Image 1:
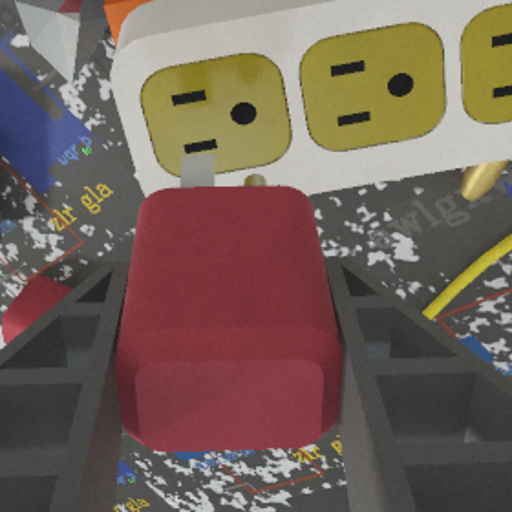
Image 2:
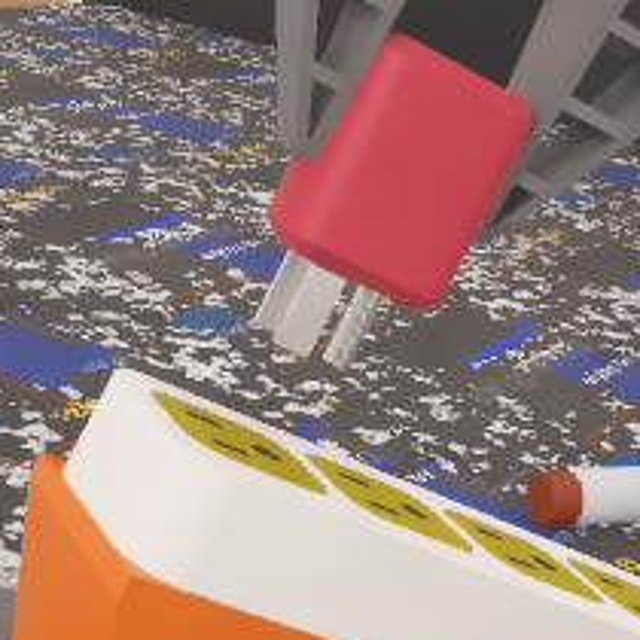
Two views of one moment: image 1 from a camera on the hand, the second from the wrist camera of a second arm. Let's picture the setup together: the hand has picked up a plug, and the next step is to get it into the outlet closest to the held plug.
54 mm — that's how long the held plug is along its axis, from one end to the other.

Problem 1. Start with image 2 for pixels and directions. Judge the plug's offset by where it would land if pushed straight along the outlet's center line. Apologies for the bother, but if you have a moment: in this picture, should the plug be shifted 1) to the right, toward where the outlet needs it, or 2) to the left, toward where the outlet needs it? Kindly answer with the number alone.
2
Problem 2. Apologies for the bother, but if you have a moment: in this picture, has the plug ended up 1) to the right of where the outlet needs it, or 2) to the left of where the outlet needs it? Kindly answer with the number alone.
1
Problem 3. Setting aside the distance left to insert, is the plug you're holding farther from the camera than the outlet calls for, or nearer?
Nearer
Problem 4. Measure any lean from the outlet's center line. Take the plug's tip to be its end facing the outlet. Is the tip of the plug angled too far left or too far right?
Too far right
